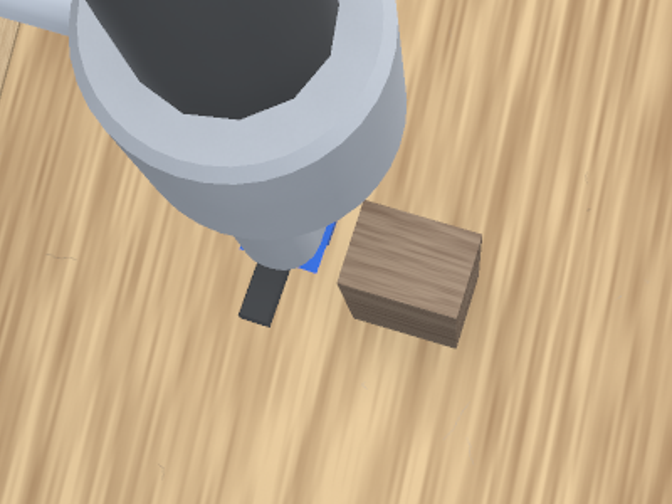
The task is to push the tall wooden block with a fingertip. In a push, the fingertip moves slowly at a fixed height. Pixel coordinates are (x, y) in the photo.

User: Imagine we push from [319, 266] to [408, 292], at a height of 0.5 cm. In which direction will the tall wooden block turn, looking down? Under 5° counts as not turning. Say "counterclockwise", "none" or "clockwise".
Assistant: none
